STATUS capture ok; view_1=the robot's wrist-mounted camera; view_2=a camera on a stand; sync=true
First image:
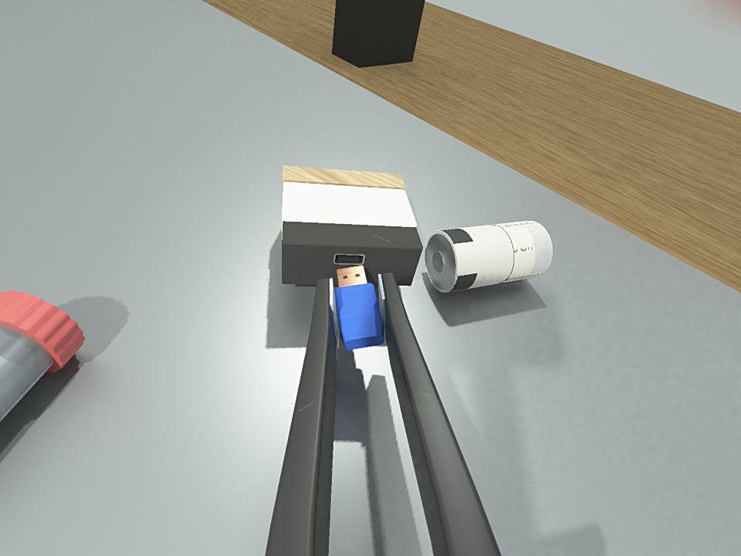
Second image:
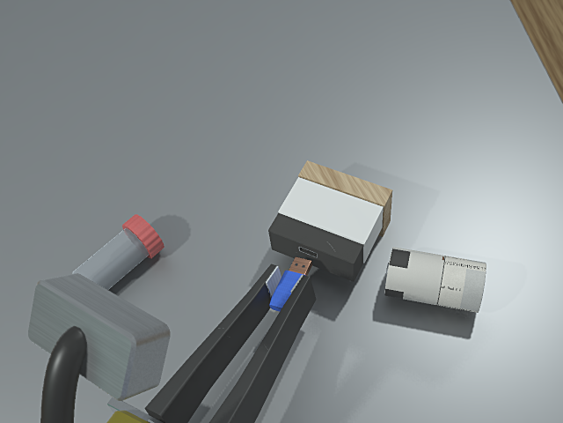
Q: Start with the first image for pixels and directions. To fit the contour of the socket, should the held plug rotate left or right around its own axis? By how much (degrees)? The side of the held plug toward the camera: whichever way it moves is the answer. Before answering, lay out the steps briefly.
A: Across its tip, its midline runs from [336, 272] to [363, 268]
Matched to the socket, that would run from [336, 270] to [363, 270]
So it's rolled about 11° left
So: Right, 11°
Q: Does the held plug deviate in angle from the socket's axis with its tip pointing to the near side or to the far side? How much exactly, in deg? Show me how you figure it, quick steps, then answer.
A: If it were straight, the held plug would be seen about 44° from end-on
It's seen about 45° from end-on
Its back end leans 45 - 44 = 1° to the far side, so its tip points to the near side
So: Near side, 1°
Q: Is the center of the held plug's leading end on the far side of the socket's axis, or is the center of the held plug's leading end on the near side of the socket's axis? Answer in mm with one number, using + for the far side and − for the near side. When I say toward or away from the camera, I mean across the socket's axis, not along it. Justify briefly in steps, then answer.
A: The first image: tip at [349, 270], socket at [349, 259]
The second image: tip at [304, 260], socket at [308, 252]
Let g be the gap along the axis, d the offset away from the first image's camera, and s the offset to the right in the first image
s ≈ -0.3 mm
In the first image it looks 5.1 mm out along the axis: 0.67 g + 0.74 d = 5.1
In the second image it looks 6.0 mm out along the axis: 0.9 g + 0.39 d - 0.22 s = 6.0
Solving: g = 5.9 mm, d = 1.5 mm
So: +1.5
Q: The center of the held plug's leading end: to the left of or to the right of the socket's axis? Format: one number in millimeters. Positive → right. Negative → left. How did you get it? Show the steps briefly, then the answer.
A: Tip at [349, 270], socket at [349, 259]
Gap along the axis ≈ 6.1 mm
Pushed straight in, it lands at [348, 261]
Its miss has a component of 0.7 px left
Scale that way ≈ 2.23 px/mm
Offset = 0.7 / 2.23 = 0.3 mm
So: -0.3
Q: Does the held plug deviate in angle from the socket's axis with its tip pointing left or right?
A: Left
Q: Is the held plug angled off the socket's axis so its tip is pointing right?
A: No
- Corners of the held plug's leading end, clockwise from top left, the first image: [335, 269], [363, 265], [363, 272], [336, 276]
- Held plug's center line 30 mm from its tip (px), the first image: [360, 324]
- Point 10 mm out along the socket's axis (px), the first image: [351, 274]
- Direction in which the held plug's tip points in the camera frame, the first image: [-0.17, -0.70, 0.69]
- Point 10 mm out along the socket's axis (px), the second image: [301, 264]
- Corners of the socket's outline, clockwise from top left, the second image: [299, 246], [316, 253], [316, 257], [299, 250]
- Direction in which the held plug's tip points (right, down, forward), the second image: [0.41, -0.77, 0.49]
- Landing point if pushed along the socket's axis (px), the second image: [308, 253]
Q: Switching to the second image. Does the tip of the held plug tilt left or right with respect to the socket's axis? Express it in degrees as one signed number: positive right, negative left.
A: -2
